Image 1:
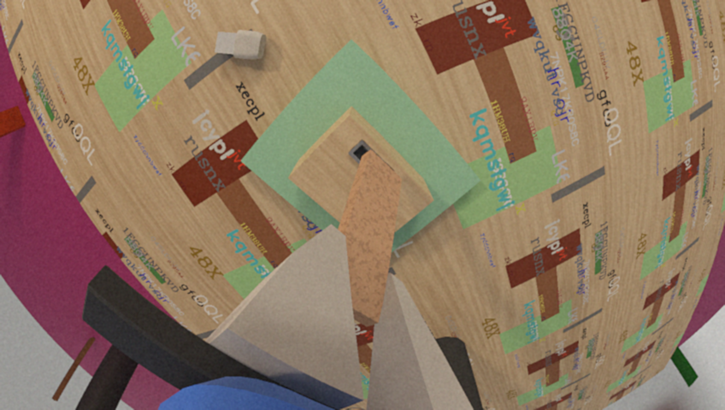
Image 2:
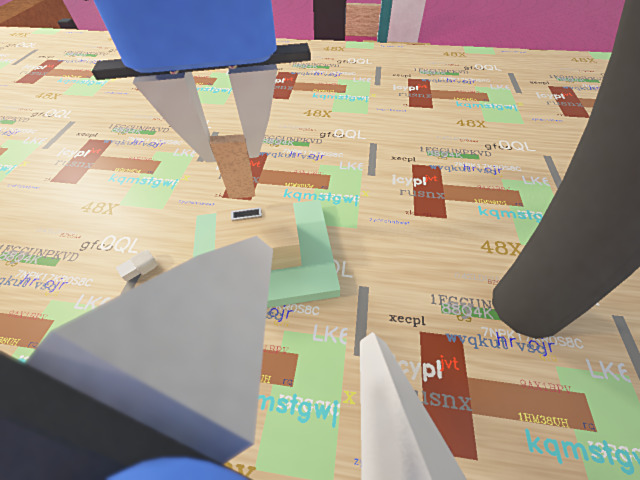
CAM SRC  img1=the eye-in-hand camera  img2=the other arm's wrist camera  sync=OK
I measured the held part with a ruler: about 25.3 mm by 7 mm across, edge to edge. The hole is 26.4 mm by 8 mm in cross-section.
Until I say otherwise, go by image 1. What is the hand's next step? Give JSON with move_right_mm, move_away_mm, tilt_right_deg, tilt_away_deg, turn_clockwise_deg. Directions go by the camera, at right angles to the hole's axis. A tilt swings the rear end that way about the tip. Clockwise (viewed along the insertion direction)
{"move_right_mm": -5.7, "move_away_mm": 4.0, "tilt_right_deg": 13, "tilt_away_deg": -14, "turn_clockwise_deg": 0}
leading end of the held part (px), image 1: (382, 167)
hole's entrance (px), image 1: (372, 163)
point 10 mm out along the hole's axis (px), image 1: (372, 169)
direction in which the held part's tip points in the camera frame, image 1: [0.18, -0.67, 0.72]
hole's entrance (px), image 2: (246, 213)
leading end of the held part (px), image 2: (242, 194)
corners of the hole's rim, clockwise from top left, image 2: (233, 212), (258, 208), (259, 214), (233, 217)
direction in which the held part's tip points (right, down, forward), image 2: [-0.10, 0.33, 0.94]
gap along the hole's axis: 20 mm
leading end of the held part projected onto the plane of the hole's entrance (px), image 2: (246, 208)
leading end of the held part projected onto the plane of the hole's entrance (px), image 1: (380, 156)

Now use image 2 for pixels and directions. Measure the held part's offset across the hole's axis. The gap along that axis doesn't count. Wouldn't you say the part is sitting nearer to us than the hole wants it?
No
